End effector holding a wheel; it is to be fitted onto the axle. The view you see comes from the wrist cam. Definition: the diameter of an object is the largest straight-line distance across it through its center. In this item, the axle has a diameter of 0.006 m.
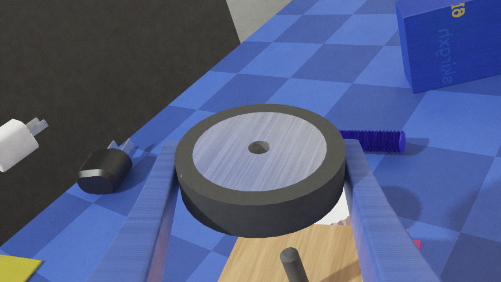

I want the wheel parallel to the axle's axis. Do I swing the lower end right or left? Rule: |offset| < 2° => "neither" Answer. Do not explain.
right
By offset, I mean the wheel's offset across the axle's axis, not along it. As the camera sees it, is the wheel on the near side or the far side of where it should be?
the far side
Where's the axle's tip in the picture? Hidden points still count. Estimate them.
(288, 252)
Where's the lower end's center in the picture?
(261, 180)
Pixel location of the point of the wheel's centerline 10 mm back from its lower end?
(259, 152)
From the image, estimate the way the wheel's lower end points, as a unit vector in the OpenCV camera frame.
[0.07, 0.82, 0.57]
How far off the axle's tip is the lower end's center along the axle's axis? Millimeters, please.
26.5 mm
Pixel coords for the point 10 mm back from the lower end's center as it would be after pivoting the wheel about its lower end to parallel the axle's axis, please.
(251, 153)
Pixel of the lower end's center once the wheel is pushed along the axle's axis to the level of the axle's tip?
(284, 241)
